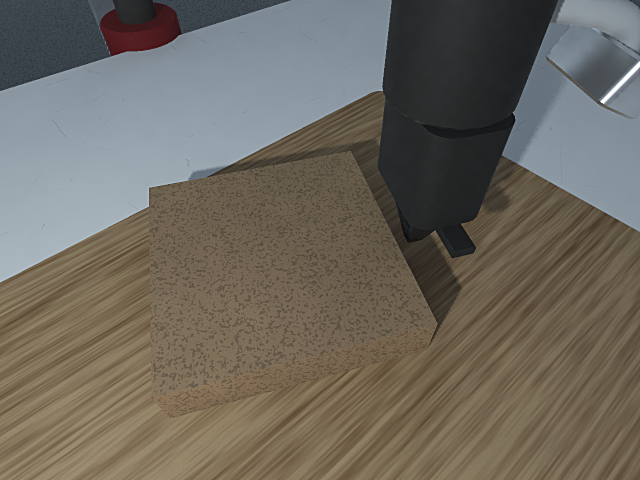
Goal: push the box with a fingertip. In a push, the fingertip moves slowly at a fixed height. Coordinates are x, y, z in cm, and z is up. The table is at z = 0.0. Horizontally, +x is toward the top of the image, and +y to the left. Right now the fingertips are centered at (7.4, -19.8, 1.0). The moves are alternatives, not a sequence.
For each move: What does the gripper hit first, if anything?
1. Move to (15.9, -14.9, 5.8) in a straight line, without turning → Nothing
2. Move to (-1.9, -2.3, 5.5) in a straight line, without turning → The box
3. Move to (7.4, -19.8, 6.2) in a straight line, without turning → Nothing
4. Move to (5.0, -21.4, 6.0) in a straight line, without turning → Nothing
